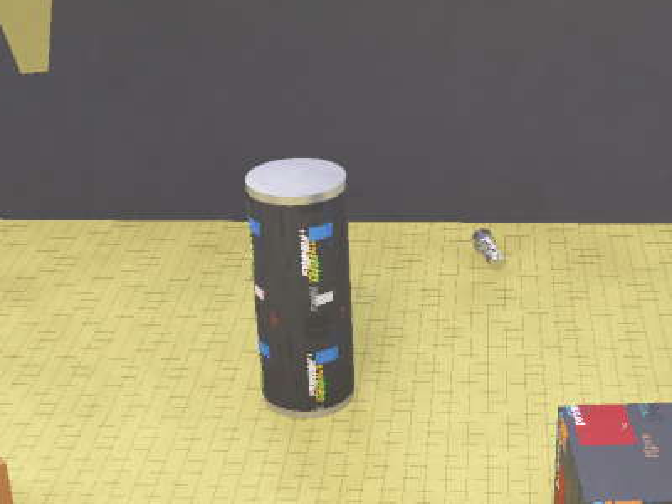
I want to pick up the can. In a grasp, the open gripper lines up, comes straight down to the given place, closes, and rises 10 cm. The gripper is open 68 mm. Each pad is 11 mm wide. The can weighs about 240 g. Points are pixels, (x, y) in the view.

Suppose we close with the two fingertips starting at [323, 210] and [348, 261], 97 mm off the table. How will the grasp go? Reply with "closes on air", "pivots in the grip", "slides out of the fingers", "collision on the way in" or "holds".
holds
